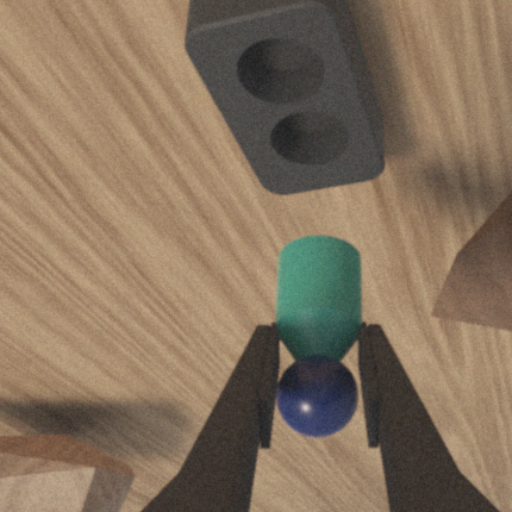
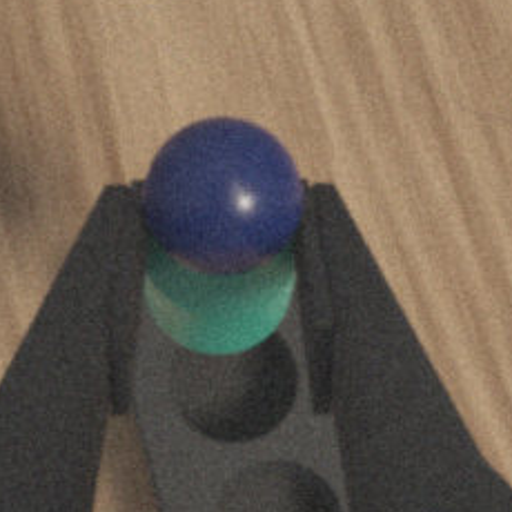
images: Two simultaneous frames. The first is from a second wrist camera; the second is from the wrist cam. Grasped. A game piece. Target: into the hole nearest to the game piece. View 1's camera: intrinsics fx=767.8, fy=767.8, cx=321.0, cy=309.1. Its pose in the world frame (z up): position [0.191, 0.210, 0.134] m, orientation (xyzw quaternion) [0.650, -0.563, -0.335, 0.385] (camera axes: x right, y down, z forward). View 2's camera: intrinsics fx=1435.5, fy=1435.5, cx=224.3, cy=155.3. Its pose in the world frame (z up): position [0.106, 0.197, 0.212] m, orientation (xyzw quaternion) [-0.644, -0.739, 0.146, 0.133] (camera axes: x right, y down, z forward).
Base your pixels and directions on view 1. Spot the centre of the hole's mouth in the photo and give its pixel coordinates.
(310, 139)
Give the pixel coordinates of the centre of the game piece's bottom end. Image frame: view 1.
(319, 258)
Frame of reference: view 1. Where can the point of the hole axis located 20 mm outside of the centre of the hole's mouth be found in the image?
(309, 210)
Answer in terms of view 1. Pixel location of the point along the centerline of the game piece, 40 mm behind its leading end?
(316, 433)
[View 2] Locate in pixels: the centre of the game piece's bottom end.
(217, 282)
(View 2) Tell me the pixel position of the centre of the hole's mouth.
(233, 378)
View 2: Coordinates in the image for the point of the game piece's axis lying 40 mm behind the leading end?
(224, 169)
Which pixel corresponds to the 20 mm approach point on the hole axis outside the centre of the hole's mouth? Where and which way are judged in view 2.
(235, 339)
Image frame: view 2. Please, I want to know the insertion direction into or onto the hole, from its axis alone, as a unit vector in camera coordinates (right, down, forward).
[-0.01, 0.39, 0.92]
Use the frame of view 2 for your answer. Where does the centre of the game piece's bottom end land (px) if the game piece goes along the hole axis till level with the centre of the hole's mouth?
(216, 346)
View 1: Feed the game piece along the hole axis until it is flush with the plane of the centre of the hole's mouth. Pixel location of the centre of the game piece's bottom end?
(320, 152)
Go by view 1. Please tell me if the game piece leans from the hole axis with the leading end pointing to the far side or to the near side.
far side
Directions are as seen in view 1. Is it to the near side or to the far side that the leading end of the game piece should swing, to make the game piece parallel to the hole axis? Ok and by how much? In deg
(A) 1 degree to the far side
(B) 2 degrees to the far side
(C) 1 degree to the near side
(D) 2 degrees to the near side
D
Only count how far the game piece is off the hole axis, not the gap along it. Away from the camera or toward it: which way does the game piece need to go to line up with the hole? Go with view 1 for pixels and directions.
toward
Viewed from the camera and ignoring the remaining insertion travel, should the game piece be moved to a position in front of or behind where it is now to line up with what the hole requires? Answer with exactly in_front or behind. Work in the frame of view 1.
in_front
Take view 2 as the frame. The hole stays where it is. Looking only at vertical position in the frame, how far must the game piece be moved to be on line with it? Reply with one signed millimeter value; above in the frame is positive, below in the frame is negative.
-4.6 mm
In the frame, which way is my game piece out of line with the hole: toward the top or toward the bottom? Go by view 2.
top
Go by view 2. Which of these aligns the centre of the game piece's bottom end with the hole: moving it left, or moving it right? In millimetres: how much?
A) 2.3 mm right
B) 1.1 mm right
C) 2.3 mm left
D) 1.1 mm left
A
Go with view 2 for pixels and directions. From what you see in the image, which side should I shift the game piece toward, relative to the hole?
The right
